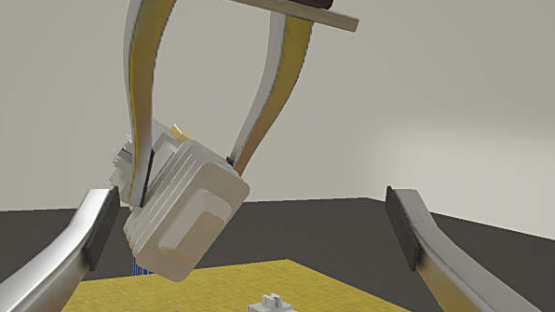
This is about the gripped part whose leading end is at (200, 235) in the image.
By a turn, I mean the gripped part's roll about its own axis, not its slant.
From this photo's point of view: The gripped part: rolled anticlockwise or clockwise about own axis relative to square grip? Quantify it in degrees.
24 degrees clockwise

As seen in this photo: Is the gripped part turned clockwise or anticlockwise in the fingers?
Clockwise

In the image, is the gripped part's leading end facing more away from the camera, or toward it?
Toward
